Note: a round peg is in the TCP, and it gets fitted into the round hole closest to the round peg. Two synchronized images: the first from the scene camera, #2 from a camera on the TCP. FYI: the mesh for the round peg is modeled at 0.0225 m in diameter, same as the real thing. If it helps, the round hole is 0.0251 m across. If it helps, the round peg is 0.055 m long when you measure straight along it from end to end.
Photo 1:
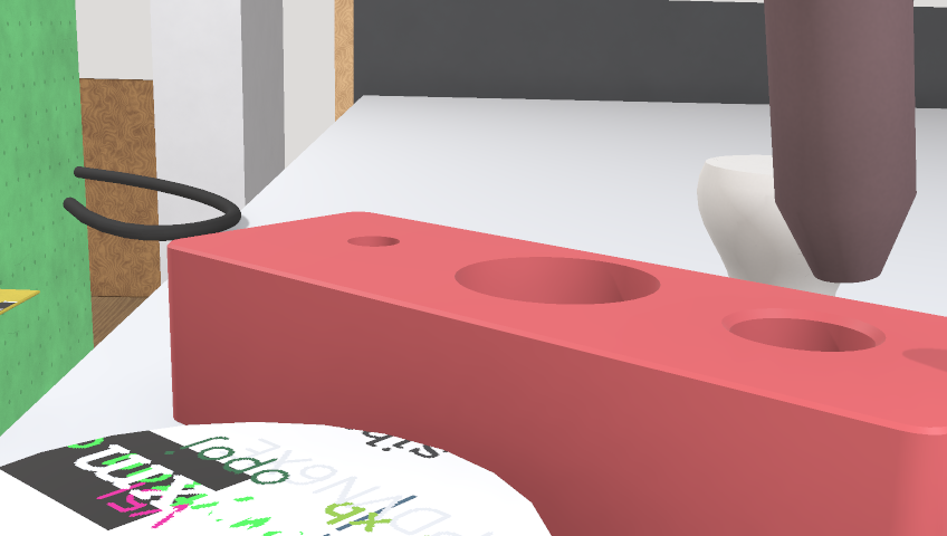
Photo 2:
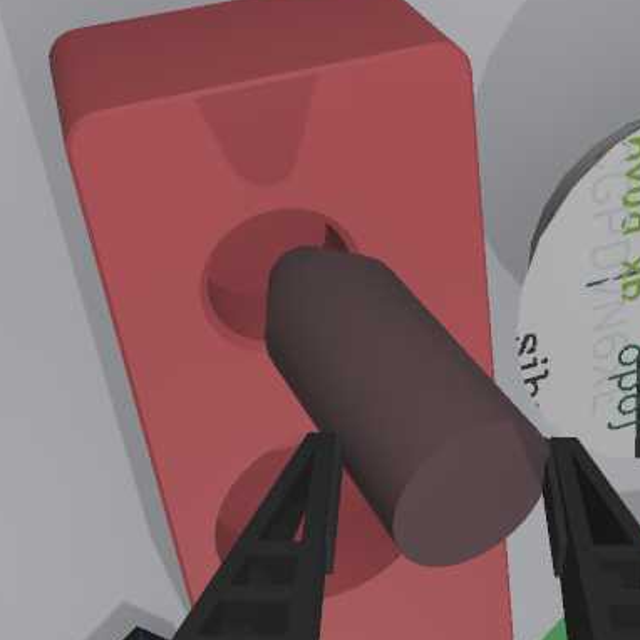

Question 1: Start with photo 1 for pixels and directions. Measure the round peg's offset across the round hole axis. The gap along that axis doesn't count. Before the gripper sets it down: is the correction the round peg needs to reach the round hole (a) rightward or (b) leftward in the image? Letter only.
b
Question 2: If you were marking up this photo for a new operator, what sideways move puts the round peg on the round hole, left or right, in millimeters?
Left, 6.5 mm
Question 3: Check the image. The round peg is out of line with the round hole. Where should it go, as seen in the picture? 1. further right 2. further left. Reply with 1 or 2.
2
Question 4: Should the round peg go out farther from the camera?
Yes
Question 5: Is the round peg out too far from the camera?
No
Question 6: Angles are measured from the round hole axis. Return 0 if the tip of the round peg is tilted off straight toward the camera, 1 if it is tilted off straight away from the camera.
1
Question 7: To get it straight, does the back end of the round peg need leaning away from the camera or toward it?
Away from the camera
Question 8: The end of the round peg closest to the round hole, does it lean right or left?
It leans right.
